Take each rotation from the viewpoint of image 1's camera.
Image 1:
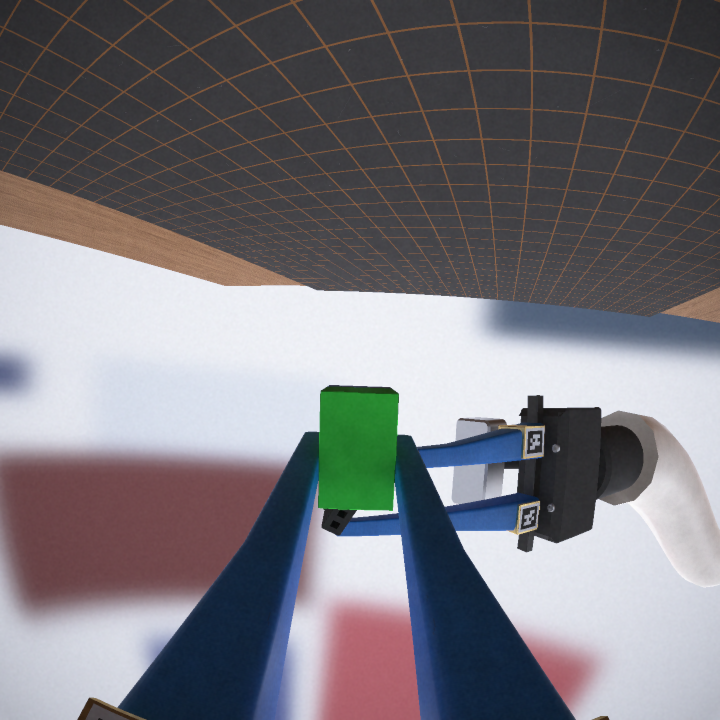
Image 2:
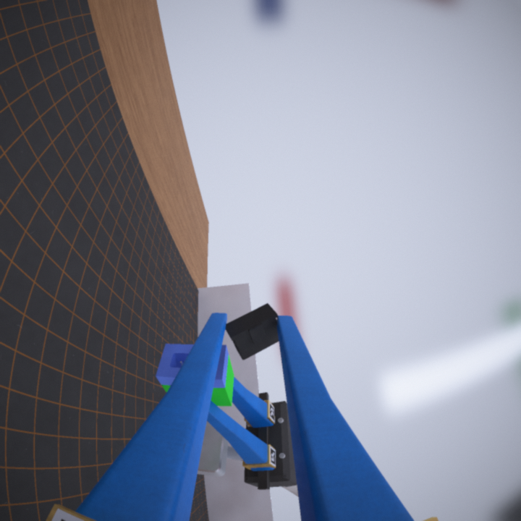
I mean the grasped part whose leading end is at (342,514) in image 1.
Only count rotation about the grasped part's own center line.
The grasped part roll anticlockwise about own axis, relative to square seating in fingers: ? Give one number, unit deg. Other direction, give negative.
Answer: -27
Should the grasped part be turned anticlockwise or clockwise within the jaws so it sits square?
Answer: anticlockwise
